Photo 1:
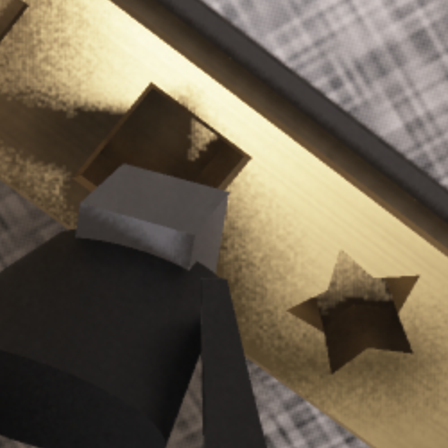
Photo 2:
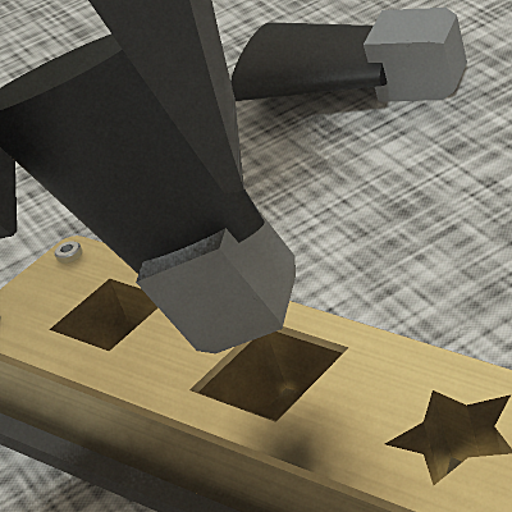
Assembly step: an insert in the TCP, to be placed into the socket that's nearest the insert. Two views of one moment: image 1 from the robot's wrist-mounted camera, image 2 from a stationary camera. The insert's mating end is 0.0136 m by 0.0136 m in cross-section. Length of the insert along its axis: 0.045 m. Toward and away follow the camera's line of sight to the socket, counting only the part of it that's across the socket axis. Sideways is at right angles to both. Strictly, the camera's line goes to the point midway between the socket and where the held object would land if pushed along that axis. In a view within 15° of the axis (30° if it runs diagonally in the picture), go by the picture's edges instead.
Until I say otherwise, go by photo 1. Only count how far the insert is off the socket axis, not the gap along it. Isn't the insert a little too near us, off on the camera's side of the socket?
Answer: No
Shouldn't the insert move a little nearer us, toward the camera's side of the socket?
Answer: Yes
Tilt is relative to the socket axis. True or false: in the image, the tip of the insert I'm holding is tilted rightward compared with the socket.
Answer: True
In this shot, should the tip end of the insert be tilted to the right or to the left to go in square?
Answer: It should be tilted to the left.
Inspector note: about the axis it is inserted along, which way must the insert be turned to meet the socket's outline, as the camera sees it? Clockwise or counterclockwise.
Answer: clockwise
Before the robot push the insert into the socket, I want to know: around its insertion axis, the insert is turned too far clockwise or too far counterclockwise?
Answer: Too far counterclockwise
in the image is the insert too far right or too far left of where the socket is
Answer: too far right
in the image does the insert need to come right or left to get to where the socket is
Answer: left
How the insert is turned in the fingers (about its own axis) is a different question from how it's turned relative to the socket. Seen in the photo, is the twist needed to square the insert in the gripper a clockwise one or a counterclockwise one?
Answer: It's a counterclockwise twist.
